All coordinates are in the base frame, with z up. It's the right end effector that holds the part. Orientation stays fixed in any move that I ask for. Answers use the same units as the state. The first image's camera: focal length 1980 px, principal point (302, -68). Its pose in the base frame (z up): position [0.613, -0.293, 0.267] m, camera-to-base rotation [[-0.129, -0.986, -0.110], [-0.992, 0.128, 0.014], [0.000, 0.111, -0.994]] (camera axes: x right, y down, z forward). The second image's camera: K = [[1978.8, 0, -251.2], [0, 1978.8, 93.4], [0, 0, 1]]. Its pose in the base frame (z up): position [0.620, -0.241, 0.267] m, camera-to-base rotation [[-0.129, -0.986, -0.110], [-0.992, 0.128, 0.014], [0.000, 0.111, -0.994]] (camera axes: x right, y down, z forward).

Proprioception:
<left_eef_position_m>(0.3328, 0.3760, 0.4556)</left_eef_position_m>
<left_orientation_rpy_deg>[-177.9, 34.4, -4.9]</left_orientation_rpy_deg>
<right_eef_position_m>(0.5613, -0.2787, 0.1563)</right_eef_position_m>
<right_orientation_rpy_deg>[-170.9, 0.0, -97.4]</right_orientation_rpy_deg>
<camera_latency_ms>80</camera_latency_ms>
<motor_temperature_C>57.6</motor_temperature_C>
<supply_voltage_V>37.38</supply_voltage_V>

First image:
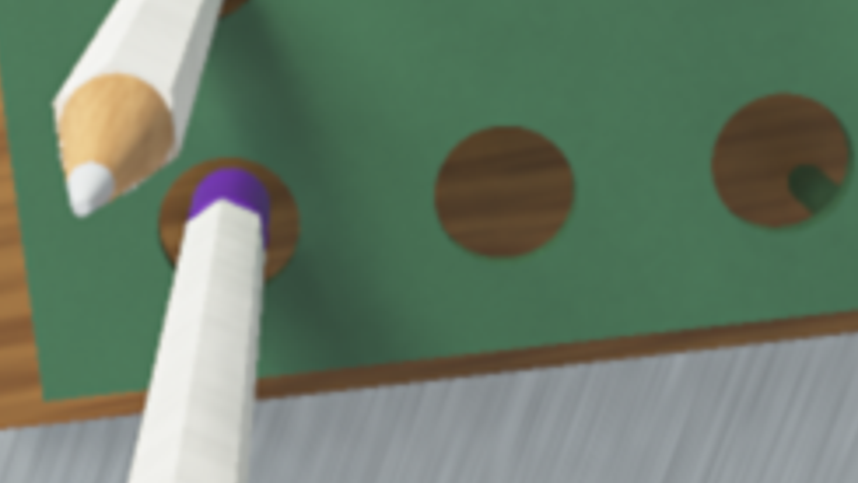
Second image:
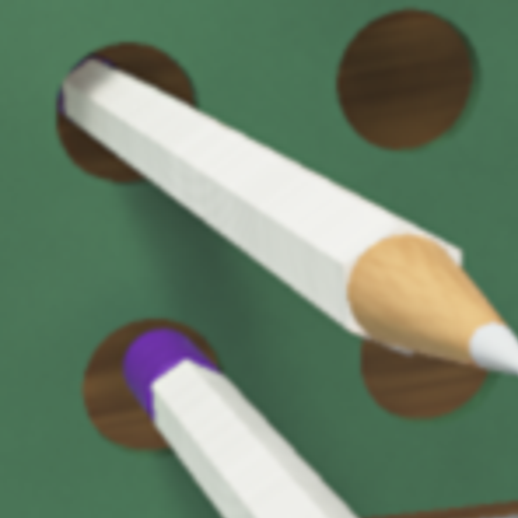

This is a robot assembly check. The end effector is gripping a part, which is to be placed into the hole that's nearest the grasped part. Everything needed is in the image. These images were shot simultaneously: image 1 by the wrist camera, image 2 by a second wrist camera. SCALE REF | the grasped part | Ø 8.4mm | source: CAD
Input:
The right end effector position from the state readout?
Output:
(0.5613, -0.2787, 0.1563)

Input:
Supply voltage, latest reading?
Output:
37.38 V
